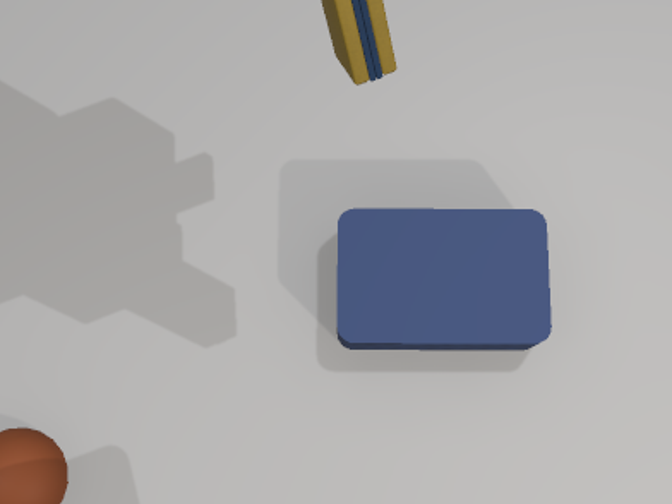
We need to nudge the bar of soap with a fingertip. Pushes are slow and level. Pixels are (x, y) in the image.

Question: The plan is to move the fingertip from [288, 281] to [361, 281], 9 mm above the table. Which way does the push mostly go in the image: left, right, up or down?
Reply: right

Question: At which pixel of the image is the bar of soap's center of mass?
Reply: [439, 280]

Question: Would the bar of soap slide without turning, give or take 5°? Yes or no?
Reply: Yes
